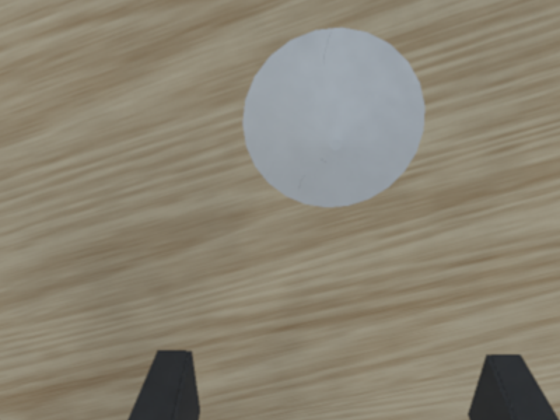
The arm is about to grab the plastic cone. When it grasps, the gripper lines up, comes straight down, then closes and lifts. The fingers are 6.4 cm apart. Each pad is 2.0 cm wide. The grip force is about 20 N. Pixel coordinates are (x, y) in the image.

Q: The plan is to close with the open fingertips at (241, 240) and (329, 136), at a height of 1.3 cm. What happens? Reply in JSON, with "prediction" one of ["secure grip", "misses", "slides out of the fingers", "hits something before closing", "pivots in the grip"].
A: {"prediction": "hits something before closing"}
